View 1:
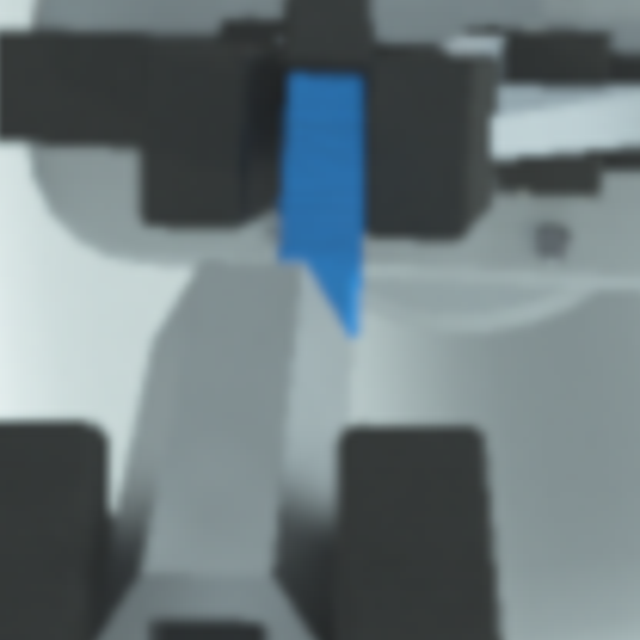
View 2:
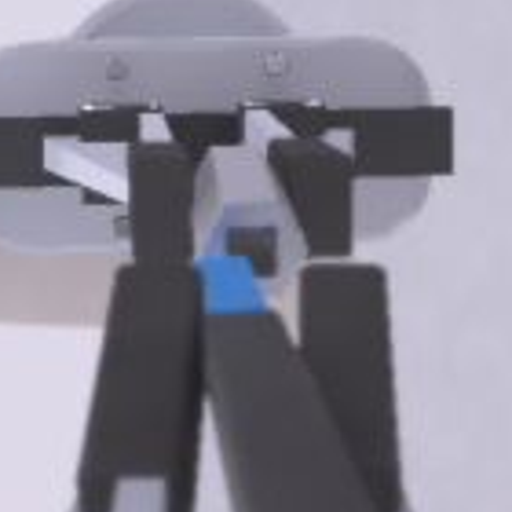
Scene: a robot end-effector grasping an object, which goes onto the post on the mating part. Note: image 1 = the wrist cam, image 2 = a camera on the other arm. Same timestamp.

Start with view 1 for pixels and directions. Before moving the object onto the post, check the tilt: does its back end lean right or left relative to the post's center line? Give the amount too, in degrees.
left, 1.3 degrees

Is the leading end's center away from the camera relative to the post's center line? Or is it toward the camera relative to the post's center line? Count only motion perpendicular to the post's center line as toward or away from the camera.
toward

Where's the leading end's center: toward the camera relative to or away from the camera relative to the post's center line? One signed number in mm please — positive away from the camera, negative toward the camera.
-1.7

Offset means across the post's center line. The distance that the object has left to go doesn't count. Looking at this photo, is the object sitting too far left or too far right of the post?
It's sitting too far left.

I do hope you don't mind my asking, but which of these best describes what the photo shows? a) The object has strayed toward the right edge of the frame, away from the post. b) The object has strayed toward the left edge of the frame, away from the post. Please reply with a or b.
b

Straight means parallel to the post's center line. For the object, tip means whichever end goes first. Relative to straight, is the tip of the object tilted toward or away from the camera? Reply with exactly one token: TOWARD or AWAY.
AWAY

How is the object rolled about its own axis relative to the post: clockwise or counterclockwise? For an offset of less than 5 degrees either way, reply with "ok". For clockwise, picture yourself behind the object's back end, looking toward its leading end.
ok
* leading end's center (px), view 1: (252, 340)
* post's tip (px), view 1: (318, 303)
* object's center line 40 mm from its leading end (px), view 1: (214, 621)
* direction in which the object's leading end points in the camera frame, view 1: [0.05, -0.48, 0.87]
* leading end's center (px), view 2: (252, 252)
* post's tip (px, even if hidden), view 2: (221, 281)
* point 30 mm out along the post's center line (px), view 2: (208, 242)
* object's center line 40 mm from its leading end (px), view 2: (236, 192)
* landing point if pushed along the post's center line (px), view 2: (258, 264)
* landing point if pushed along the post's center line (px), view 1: (257, 280)

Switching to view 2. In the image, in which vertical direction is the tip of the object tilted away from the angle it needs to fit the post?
Down

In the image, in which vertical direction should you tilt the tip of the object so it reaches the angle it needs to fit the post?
Up
